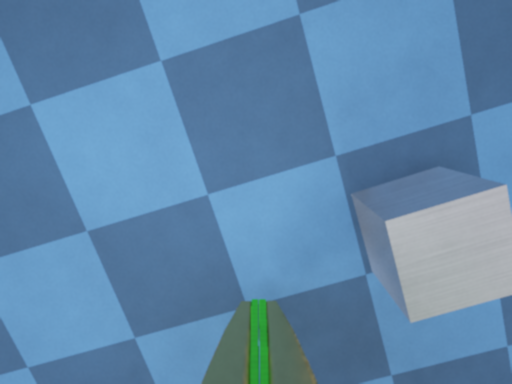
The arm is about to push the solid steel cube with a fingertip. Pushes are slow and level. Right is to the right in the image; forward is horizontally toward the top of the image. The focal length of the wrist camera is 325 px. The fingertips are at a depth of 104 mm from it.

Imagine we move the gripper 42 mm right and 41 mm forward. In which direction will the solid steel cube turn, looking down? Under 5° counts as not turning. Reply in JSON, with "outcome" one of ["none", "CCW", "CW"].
{"outcome": "CW"}

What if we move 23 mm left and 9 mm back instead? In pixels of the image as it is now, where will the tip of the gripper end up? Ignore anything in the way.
[188, 337]
